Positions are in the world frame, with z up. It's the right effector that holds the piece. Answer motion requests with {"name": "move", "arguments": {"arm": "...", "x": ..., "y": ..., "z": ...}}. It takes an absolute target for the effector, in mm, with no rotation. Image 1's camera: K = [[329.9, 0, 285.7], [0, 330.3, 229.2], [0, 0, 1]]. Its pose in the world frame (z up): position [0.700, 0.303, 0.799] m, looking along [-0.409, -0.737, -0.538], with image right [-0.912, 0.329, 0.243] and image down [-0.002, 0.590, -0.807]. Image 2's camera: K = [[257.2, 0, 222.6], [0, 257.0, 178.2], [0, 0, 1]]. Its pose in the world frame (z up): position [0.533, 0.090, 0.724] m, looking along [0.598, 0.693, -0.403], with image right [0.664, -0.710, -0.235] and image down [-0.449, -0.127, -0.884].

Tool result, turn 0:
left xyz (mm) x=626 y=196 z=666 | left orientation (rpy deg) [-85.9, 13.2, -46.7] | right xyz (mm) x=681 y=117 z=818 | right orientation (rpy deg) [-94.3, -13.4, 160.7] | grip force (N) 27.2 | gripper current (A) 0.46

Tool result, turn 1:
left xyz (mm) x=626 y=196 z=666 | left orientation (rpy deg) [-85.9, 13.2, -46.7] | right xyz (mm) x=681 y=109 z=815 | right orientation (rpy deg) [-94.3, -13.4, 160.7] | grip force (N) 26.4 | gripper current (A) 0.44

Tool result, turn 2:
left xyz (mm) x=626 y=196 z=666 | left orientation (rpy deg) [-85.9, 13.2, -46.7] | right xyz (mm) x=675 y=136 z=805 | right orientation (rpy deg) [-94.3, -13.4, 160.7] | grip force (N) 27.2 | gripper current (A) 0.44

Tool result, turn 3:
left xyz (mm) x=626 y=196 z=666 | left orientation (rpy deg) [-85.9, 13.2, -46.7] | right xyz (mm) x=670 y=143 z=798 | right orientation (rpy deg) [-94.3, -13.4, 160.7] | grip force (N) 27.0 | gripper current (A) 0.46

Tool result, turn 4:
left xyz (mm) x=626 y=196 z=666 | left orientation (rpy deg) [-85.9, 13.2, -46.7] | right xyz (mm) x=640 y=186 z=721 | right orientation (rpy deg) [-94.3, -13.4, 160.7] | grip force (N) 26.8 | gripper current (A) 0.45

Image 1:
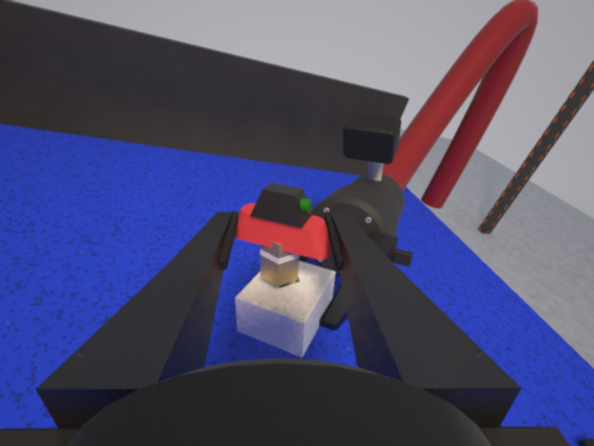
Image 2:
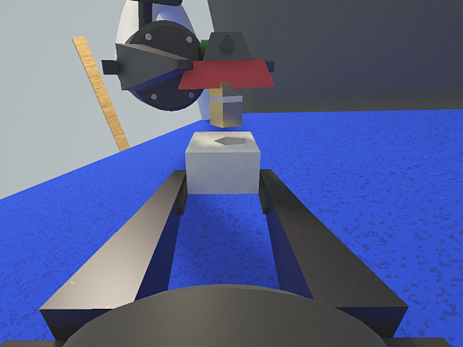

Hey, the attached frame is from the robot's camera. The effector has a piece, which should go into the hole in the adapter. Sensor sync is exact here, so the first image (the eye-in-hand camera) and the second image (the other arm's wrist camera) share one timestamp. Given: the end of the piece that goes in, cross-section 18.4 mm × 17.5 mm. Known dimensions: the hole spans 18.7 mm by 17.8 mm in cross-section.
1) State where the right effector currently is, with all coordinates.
x=640 y=186 z=721
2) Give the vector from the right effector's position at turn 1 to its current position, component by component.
x=-41 y=77 z=-94
